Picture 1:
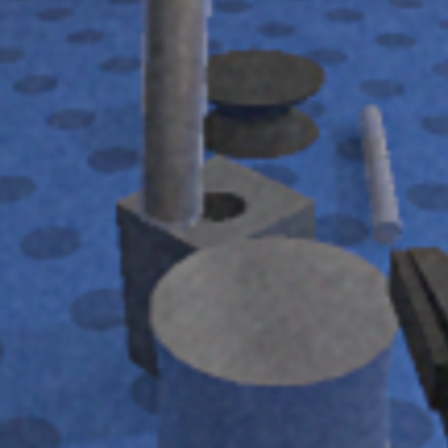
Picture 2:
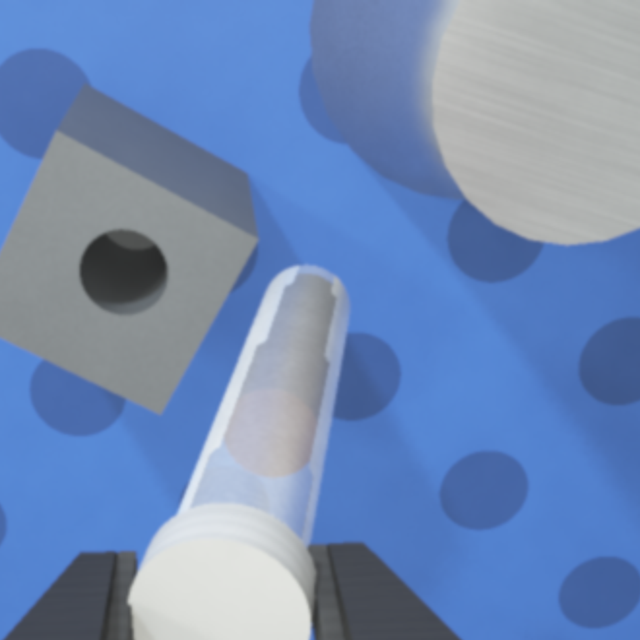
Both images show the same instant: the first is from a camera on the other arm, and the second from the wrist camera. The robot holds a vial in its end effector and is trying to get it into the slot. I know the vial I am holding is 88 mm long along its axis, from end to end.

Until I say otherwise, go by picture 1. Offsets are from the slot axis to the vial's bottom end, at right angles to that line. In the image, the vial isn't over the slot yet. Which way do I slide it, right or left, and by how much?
Right, 11 mm
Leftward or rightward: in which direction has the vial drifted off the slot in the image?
Leftward
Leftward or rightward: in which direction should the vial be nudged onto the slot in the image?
Rightward
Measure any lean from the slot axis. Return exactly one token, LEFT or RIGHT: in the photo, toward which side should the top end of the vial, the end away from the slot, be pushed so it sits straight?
LEFT
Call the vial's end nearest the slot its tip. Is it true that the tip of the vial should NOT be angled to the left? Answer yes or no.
yes
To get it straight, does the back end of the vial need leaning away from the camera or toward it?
Toward the camera
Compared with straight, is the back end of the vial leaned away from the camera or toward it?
Away from the camera
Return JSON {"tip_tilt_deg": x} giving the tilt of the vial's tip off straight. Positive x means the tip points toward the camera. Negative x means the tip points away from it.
{"tip_tilt_deg": 8.9}
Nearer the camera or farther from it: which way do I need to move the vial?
Farther from it.
